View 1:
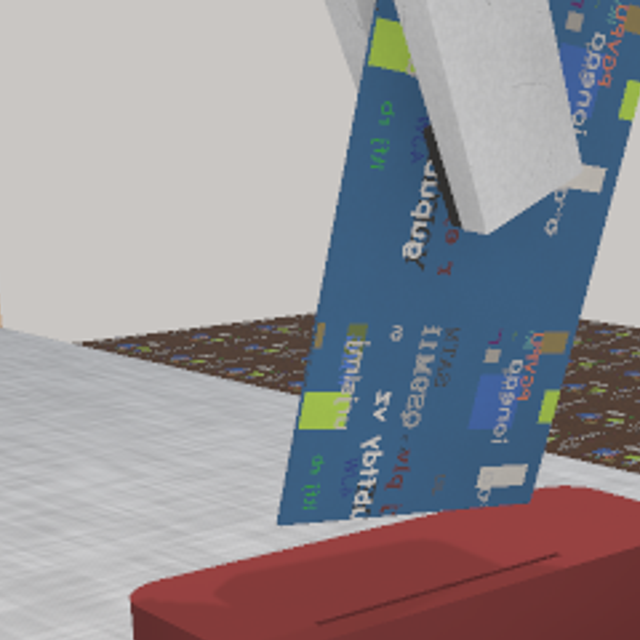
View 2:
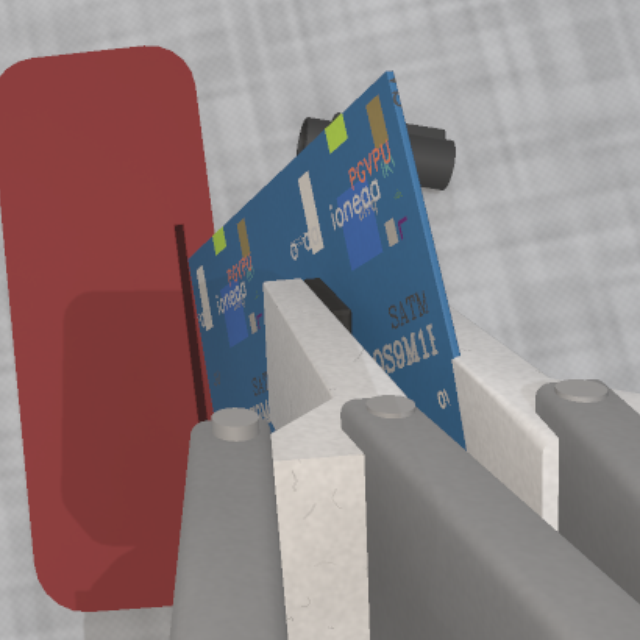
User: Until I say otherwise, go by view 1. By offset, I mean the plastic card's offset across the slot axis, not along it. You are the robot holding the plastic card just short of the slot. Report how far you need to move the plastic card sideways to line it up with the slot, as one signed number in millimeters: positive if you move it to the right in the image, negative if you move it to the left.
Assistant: +5 mm
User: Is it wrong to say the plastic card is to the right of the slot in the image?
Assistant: Yes
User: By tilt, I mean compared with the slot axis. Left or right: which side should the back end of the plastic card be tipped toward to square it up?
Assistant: Left
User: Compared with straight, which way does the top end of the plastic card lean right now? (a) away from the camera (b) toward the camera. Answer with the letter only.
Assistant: b
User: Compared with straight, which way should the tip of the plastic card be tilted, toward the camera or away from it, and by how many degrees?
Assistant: Toward the camera, 5°
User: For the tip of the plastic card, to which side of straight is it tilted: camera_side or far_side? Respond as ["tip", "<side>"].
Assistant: ["tip", "far_side"]
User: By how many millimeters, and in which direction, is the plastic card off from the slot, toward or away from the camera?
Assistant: 6 mm toward the camera
